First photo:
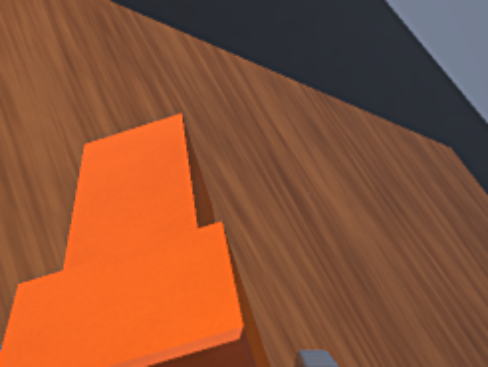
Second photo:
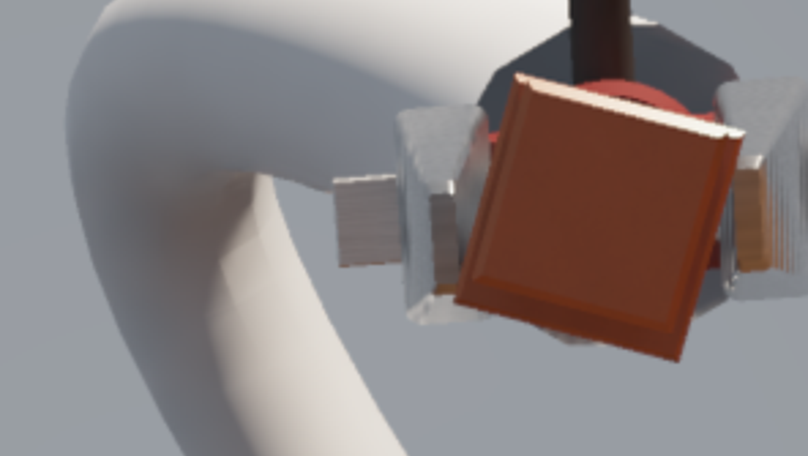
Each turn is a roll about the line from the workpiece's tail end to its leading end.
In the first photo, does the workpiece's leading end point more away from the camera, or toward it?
away

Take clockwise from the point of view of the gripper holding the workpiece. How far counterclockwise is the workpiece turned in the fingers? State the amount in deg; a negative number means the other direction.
19
